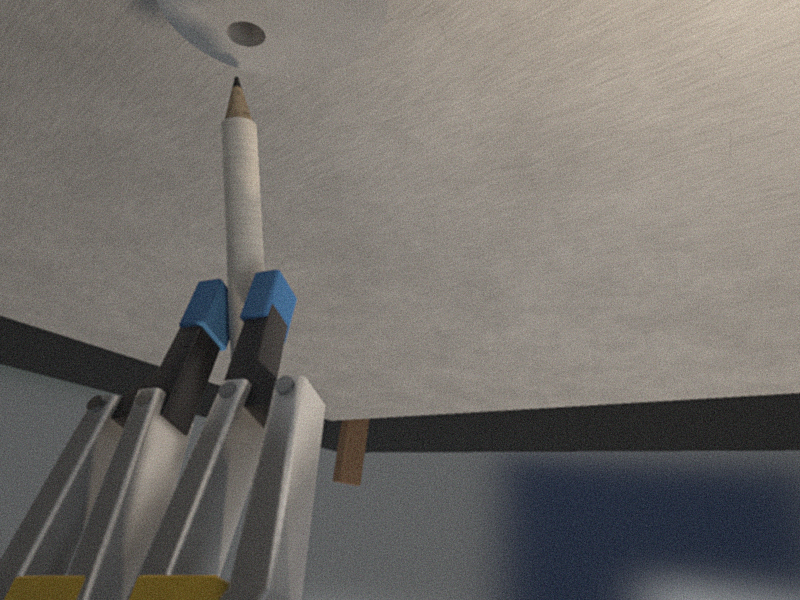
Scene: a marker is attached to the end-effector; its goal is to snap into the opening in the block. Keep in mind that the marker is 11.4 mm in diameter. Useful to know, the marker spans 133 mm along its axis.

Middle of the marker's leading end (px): (236, 77)
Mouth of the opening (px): (246, 34)
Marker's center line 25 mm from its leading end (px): (239, 146)
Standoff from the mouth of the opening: 10.1 mm
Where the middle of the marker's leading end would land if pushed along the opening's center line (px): (236, 50)
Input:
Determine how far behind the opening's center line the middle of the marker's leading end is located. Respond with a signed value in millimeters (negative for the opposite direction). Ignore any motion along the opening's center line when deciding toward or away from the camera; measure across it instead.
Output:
8.8
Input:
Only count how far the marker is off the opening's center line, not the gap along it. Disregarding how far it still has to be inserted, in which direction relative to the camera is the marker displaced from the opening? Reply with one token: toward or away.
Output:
away
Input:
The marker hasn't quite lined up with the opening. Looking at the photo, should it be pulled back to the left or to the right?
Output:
It should be pulled back to the right.
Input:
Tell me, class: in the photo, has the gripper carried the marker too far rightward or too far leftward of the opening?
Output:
It has carried it too far leftward.
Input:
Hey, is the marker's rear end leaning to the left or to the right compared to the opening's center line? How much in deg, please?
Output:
2 degrees right
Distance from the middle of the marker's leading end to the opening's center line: 9.4 mm
